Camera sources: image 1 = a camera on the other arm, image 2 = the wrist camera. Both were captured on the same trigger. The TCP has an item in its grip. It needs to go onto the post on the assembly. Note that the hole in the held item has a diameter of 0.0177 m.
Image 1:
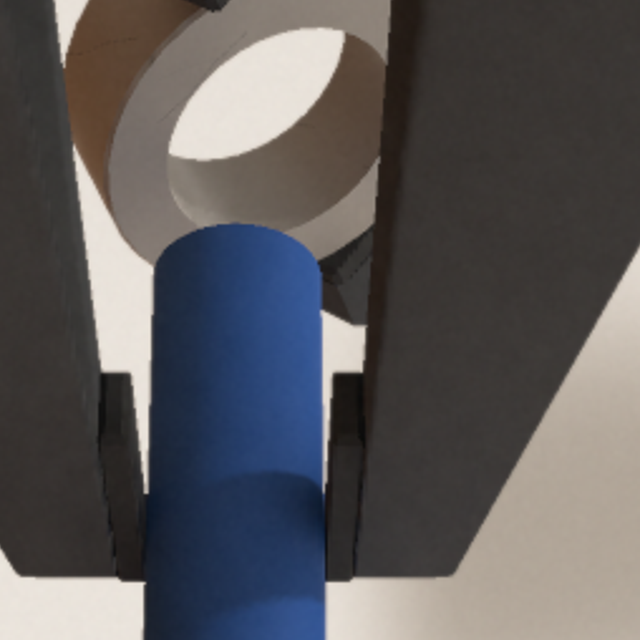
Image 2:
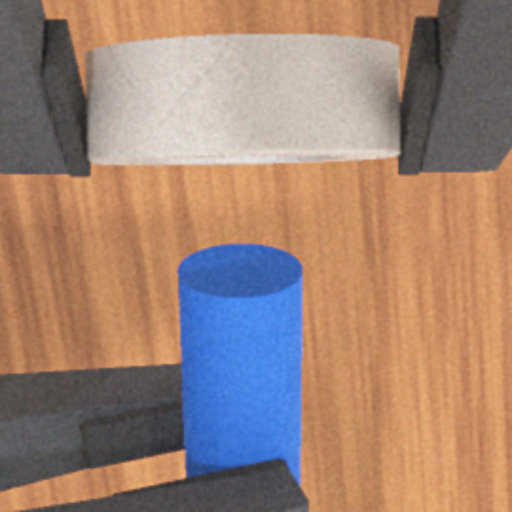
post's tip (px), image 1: (237, 280)
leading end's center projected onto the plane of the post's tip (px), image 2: (246, 284)
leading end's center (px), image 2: (244, 159)
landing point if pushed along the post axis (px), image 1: (283, 276)
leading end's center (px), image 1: (282, 138)
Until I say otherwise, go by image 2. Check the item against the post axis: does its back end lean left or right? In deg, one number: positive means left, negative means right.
+1
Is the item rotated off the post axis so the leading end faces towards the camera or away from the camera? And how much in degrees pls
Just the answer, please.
23° towards
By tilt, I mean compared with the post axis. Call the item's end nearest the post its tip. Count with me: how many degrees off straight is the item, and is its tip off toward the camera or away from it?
23 degrees, toward the camera.
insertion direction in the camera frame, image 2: [0.01, 0.87, 0.49]
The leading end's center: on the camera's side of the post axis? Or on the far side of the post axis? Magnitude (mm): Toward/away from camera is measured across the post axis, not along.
3.2 mm to the camera's side
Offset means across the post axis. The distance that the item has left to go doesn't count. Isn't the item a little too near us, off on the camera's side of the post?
Yes
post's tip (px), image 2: (240, 269)
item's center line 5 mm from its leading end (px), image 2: (243, 101)
